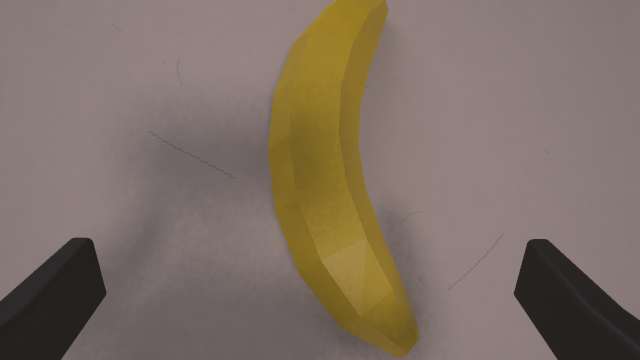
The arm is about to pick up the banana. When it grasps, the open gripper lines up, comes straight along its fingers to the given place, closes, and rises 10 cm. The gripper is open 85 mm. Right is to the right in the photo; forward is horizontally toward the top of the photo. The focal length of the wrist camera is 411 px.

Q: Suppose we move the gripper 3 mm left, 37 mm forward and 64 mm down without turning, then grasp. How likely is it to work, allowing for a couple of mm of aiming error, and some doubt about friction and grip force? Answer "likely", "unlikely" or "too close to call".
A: likely

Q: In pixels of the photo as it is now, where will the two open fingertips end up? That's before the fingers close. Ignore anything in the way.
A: (189, 175) and (415, 176)

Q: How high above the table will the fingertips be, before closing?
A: 10 mm

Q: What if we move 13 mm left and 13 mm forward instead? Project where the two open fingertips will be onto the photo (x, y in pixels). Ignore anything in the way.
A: (44, 204) and (450, 206)

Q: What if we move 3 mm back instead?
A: (97, 285) and (522, 285)

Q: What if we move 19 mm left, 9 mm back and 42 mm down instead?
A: (101, 307) and (391, 307)
